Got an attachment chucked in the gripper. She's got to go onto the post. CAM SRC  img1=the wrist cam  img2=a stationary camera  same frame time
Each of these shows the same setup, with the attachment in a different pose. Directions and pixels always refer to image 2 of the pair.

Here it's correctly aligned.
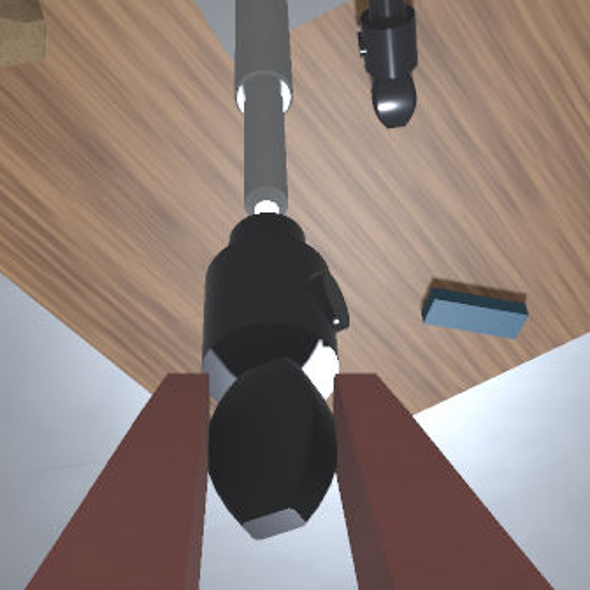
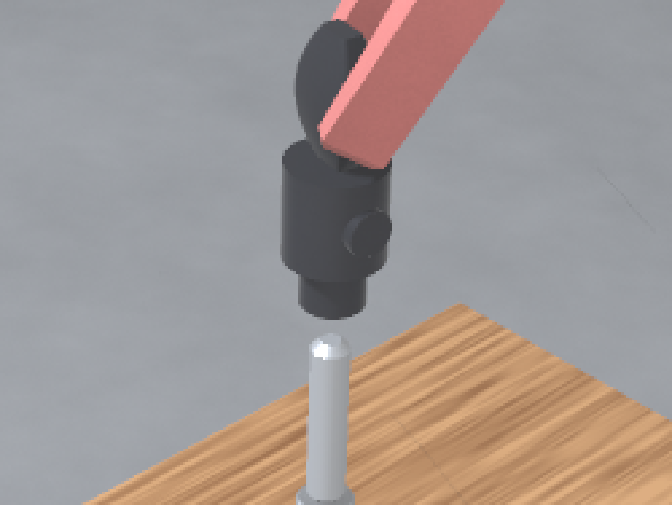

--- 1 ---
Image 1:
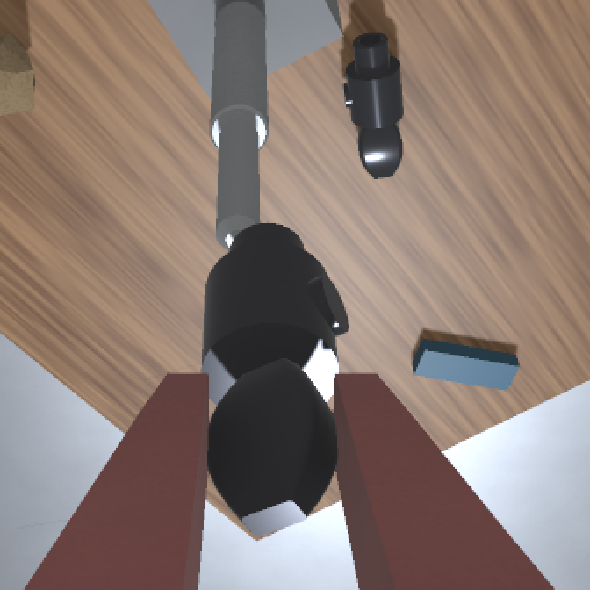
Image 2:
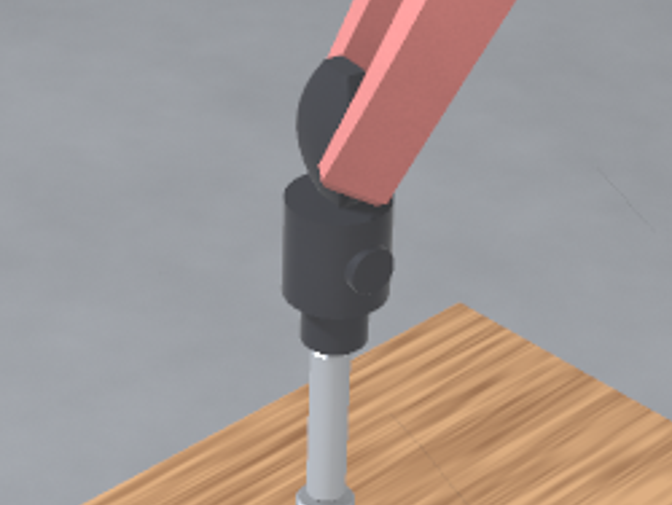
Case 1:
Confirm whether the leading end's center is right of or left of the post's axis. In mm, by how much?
Right, 0.6 mm

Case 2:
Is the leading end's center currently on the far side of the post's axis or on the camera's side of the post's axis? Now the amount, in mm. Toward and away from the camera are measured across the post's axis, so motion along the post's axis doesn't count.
Camera's side, 4.9 mm

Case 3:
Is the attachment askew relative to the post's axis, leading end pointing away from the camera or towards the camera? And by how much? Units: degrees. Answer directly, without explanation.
0°
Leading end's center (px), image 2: [334, 337]
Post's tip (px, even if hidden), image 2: [331, 339]
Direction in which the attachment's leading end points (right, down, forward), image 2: [-0.05, 0.90, 0.43]
